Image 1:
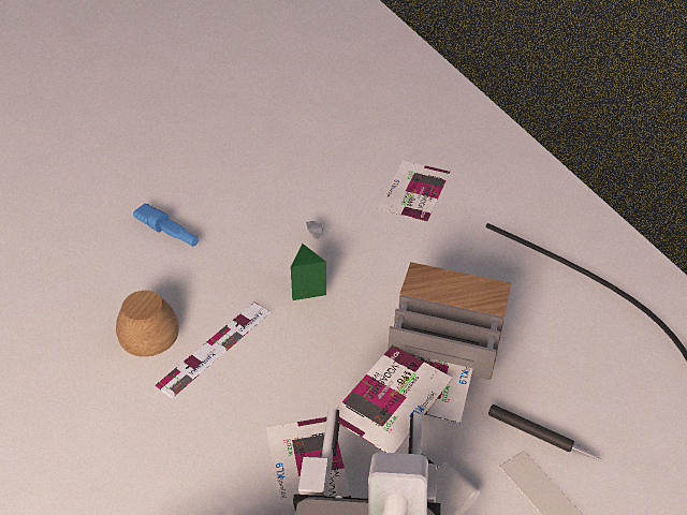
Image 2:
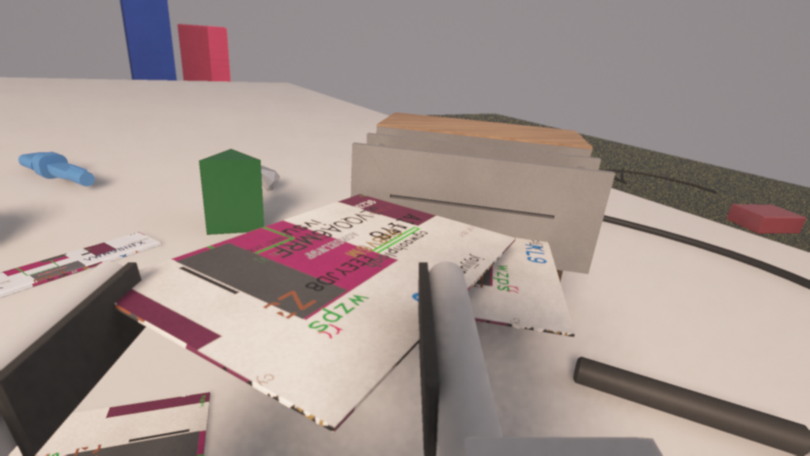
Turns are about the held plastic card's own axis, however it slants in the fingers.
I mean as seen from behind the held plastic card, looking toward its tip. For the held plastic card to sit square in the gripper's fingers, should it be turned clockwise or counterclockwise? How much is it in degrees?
counterclockwise, 8°

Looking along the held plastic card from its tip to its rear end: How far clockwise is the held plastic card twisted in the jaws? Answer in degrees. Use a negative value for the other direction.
-8
